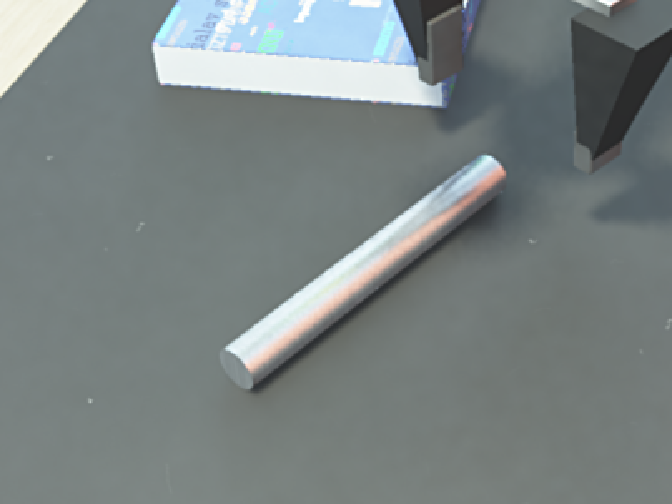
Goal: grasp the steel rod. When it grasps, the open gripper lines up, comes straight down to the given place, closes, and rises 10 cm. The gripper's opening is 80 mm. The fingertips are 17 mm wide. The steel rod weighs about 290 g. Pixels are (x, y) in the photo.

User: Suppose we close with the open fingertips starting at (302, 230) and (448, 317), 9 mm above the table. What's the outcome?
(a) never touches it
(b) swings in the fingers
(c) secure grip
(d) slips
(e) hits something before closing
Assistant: c
